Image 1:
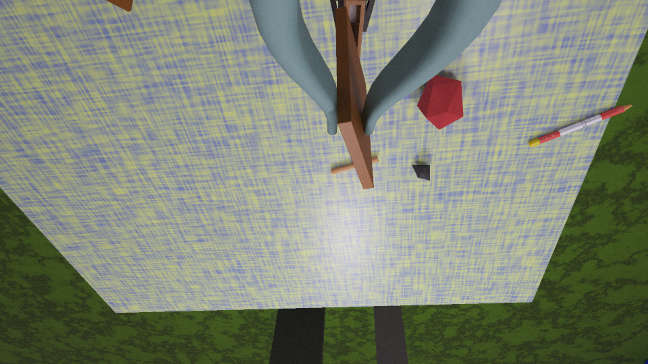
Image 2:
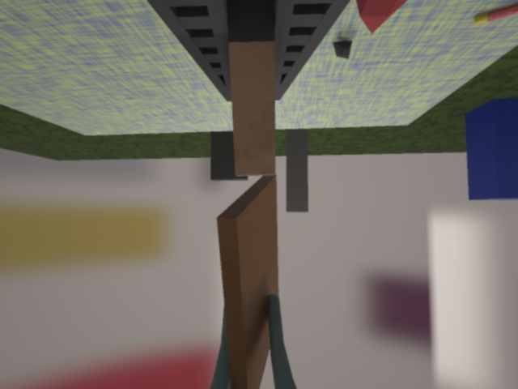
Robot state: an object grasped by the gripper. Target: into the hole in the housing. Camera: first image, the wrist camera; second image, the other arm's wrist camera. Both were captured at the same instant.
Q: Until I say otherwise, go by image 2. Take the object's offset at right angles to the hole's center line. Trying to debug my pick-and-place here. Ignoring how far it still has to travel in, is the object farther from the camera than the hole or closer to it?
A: Closer
